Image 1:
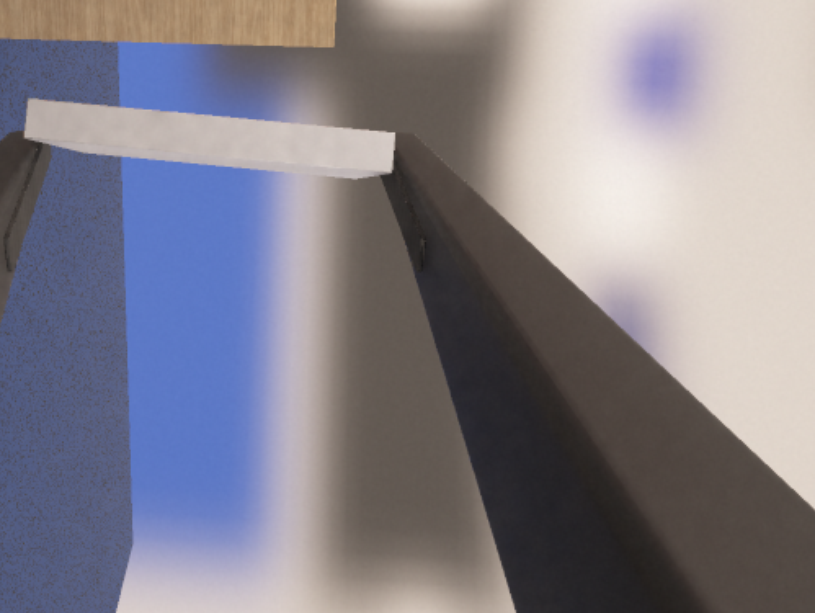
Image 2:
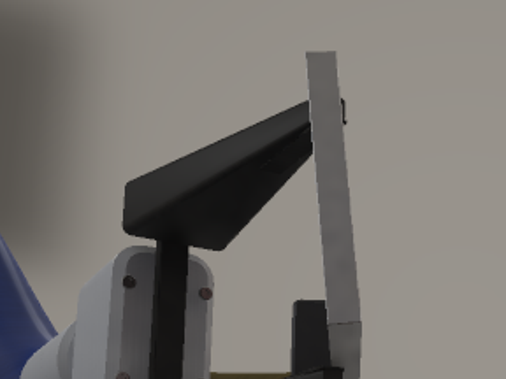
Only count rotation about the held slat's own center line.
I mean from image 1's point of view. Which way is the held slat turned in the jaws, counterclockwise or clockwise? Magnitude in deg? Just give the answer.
clockwise, 5 degrees
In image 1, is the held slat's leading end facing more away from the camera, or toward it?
away
